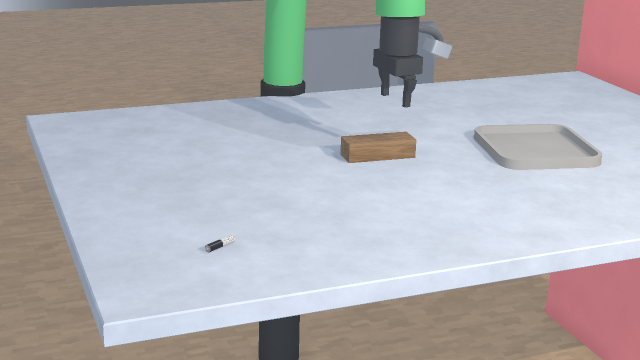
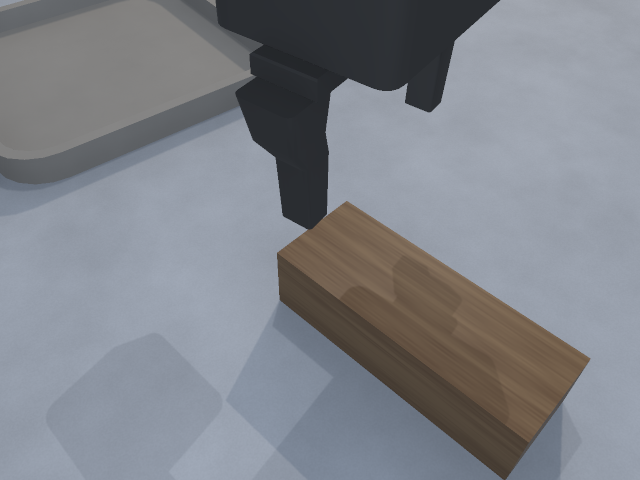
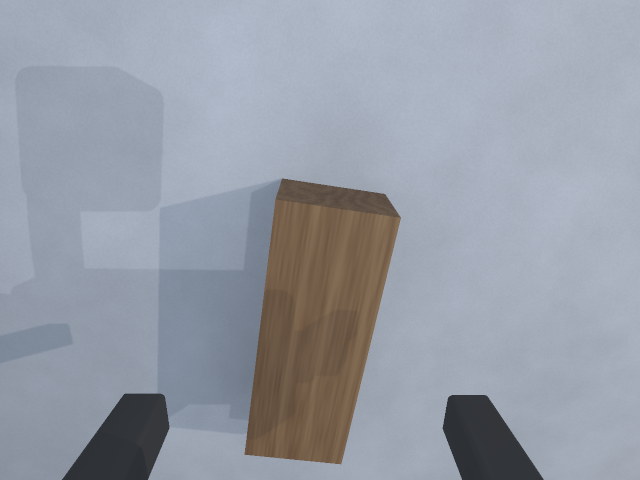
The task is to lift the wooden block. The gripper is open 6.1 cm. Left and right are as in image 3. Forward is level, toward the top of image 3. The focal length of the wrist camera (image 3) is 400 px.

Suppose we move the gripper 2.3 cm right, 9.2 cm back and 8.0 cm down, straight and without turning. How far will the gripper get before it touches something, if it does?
About 9.3 cm

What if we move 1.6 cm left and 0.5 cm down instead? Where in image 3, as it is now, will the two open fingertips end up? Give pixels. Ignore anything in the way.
(103, 398) and (369, 399)

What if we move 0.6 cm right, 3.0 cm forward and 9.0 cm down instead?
(248, 181) and (399, 184)
